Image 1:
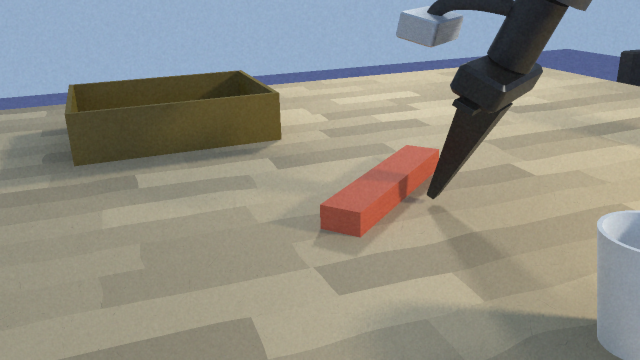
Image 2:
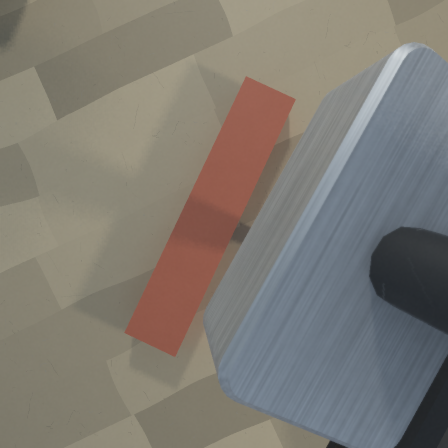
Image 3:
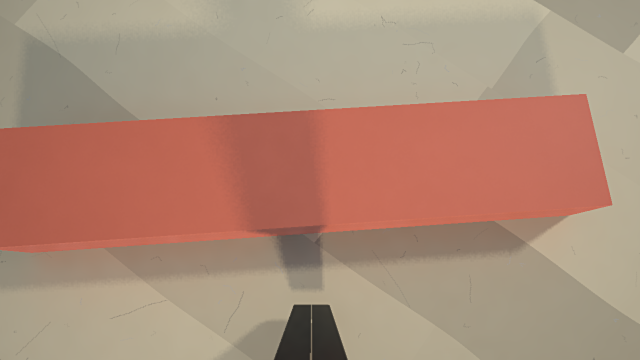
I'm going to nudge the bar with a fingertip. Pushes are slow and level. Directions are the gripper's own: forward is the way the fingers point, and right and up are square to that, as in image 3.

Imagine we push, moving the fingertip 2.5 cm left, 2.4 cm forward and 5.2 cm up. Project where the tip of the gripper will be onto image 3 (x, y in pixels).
(250, 160)

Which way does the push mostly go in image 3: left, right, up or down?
up

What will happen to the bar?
It slides, and turns clockwise by about 15° (seen from above).
